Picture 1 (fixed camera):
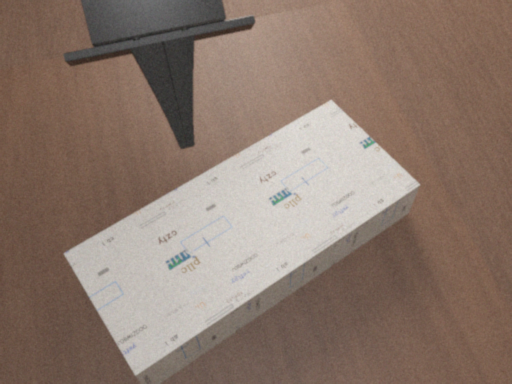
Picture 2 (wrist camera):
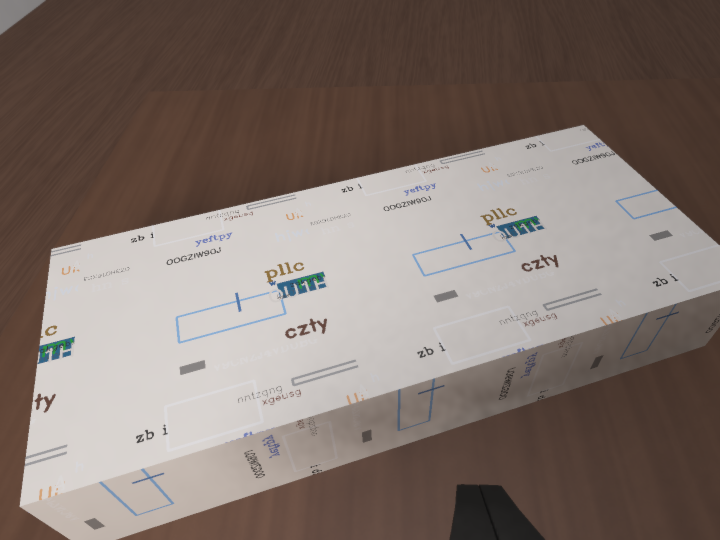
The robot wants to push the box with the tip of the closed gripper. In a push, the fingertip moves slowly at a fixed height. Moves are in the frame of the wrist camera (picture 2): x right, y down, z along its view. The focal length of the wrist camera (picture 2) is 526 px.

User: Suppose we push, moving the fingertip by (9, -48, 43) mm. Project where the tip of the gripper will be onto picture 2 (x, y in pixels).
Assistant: (476, 294)

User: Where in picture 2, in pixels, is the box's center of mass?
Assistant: (380, 297)

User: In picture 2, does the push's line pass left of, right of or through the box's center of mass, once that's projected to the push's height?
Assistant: Right of it

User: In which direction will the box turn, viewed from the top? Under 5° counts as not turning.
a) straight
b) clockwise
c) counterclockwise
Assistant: c

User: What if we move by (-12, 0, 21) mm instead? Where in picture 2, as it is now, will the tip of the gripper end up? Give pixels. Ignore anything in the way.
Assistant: (421, 461)

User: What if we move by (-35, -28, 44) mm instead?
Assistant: (342, 351)

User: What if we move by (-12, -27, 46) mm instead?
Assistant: (411, 354)

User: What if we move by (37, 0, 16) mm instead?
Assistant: (597, 468)
